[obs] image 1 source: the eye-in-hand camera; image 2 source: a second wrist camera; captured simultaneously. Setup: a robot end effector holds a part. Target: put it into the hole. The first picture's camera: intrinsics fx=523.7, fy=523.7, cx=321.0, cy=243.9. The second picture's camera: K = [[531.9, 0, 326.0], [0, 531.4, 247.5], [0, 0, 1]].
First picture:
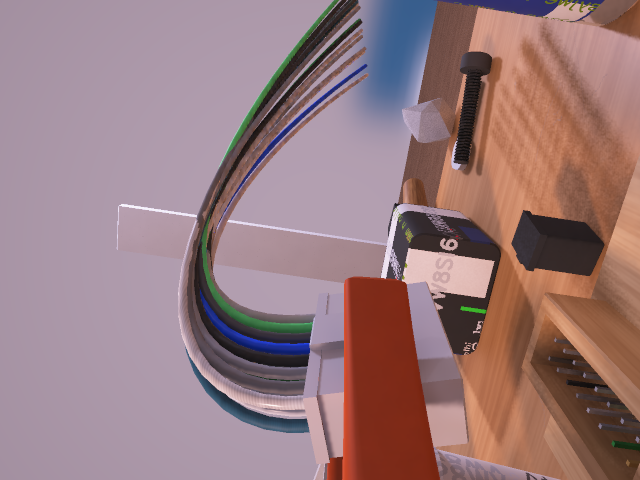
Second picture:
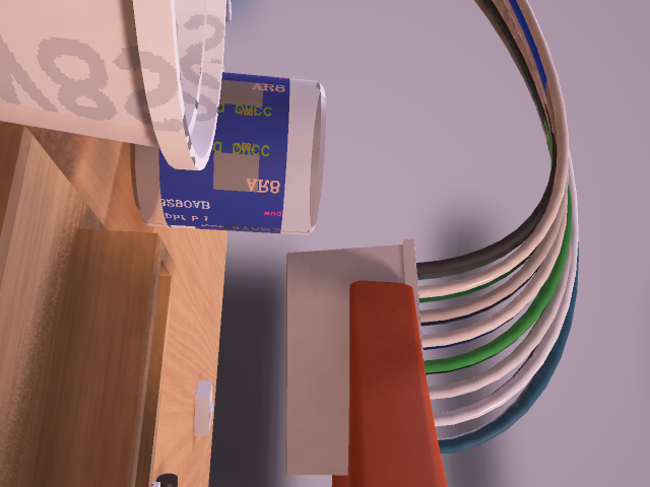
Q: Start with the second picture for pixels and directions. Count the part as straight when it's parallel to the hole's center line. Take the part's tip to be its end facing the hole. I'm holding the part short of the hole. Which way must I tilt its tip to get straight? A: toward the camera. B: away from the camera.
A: A

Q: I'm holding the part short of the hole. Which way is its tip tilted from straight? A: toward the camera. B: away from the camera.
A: B

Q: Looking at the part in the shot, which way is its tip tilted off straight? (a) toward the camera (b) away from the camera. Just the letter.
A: b

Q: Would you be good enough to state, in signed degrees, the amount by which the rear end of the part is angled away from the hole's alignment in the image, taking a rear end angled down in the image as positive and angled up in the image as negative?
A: -3.3°

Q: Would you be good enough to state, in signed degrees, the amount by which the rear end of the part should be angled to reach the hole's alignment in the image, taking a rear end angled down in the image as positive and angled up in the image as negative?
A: +3.3°

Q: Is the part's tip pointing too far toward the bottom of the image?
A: Yes

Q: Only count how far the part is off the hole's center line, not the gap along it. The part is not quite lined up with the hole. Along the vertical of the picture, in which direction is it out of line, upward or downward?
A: Upward

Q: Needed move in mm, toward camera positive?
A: 3 mm
